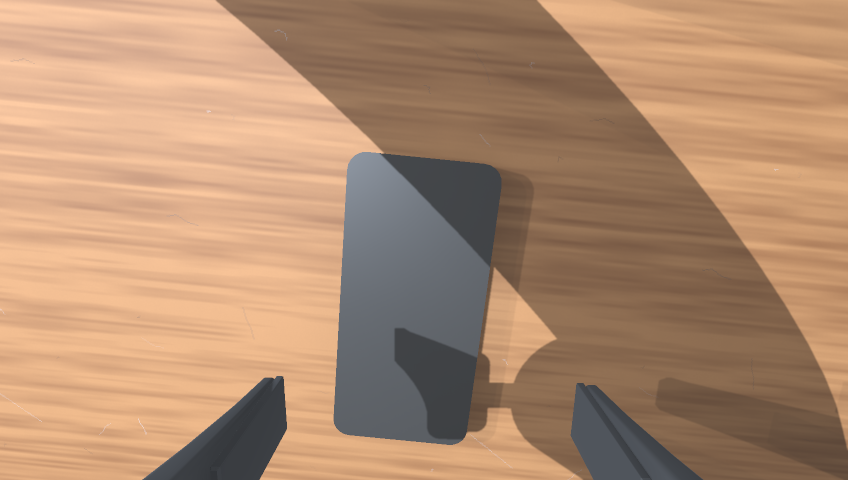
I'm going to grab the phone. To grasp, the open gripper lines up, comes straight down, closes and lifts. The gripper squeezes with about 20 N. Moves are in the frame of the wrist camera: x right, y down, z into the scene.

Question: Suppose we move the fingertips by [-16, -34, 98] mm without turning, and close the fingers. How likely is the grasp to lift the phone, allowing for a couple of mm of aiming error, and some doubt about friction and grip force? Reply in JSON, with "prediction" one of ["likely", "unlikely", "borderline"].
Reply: {"prediction": "unlikely"}
